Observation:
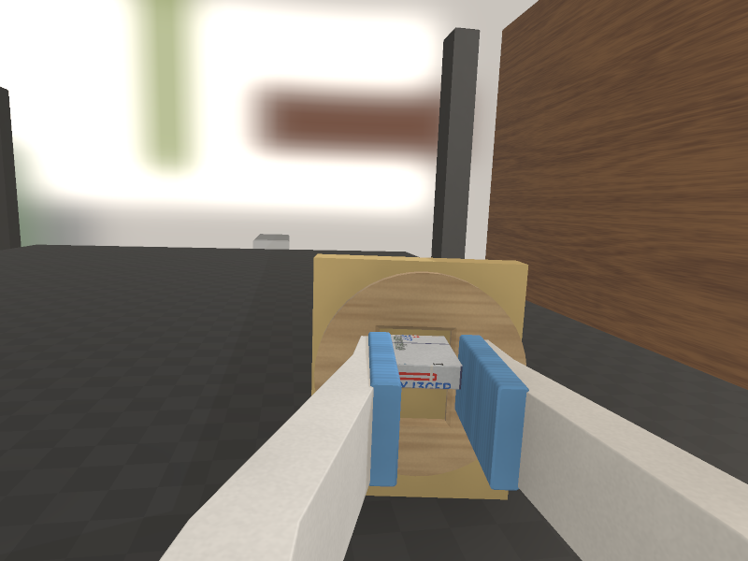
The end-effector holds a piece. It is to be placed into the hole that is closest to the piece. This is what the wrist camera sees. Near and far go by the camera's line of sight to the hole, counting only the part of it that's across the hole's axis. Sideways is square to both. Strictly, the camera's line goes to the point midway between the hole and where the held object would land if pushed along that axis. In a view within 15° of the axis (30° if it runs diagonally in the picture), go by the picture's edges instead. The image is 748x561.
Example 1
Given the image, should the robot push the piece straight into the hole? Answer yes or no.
Yes. It's lined up and straight, so push it straight in.
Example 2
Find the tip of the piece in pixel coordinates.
(414, 344)
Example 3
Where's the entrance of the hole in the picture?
(415, 347)
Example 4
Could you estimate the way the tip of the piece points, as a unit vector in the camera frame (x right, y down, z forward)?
[0.00, -0.16, 0.99]
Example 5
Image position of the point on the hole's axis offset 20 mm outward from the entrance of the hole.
(422, 366)
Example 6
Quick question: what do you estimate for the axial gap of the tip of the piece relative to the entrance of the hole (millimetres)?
1.6
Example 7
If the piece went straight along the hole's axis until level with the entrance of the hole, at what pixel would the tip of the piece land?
(414, 343)
